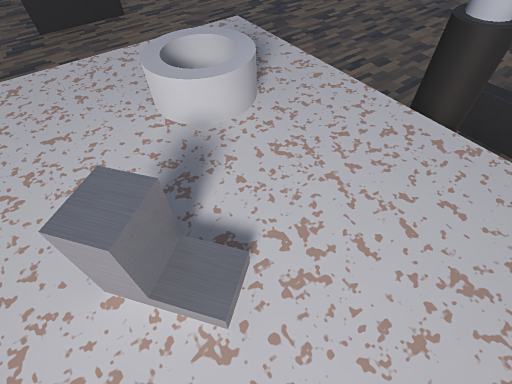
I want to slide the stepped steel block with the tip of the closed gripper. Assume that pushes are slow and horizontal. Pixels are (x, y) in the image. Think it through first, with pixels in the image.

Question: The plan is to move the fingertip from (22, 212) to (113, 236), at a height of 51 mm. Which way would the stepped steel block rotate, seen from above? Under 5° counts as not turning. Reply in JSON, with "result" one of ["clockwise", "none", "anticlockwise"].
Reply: Center of mass: (145, 249)
Looking along the push, its line passes 6 mm right of the center of mass.
Pushing on the right turns it counterclockwise.
Answer: {"result": "anticlockwise"}
